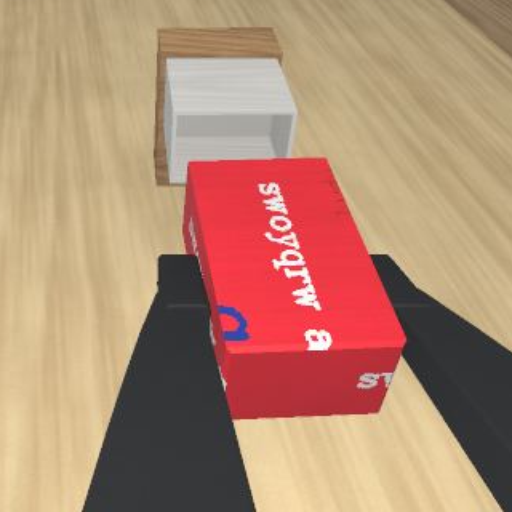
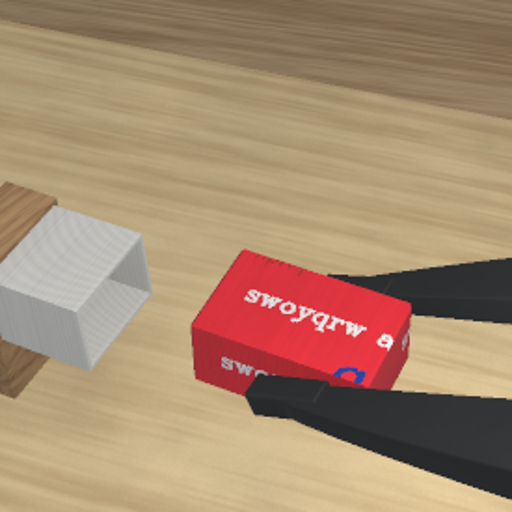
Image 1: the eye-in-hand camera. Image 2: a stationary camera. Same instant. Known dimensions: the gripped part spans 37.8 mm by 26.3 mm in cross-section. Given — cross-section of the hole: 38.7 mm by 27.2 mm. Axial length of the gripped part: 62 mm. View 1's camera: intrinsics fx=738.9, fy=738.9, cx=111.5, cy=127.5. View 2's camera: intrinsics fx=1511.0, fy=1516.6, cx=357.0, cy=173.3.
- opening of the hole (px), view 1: [231, 148]
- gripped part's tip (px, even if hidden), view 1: [250, 193]
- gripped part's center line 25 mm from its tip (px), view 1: [270, 258]
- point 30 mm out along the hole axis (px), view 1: [244, 203]
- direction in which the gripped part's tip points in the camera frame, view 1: [-0.05, -0.60, 0.80]
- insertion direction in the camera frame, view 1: [0.00, -0.55, 0.84]
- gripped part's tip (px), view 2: [217, 312]
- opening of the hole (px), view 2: [116, 302]
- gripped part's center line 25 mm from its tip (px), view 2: [285, 335]
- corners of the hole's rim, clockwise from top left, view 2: [140, 239], [150, 293], [91, 366], [79, 312]
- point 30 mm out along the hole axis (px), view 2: [189, 327]
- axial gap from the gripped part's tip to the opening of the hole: 0.0438 m
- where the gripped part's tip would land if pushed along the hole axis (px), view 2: [107, 275]
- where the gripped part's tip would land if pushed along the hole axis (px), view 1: [230, 111]

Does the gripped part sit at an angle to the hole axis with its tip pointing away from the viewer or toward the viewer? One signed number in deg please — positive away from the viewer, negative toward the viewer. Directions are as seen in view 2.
-5

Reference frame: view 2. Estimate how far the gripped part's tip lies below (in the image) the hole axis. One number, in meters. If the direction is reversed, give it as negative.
-0.0078

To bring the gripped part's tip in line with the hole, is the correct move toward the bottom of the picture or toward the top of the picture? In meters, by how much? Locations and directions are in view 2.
down, 0.0078 m

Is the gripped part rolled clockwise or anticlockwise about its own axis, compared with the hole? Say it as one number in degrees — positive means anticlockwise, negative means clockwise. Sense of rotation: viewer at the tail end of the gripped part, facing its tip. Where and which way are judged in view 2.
0

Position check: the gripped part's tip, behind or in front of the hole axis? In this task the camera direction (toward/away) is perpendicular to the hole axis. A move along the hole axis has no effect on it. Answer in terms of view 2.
in front

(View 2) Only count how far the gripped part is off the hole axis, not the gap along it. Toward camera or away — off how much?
12.8 mm toward the camera.
